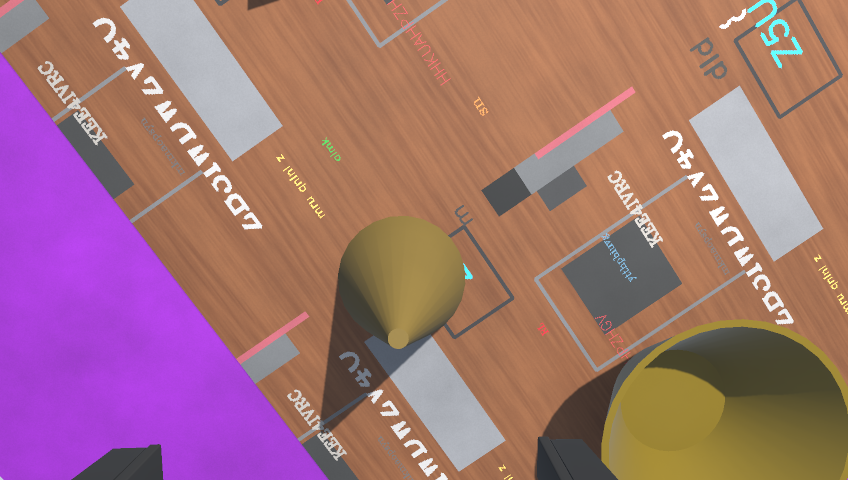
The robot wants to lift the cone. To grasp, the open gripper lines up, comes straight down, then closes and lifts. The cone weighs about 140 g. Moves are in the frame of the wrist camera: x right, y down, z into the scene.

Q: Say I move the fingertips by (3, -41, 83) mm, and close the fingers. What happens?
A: The fingers miss it, and close on air.
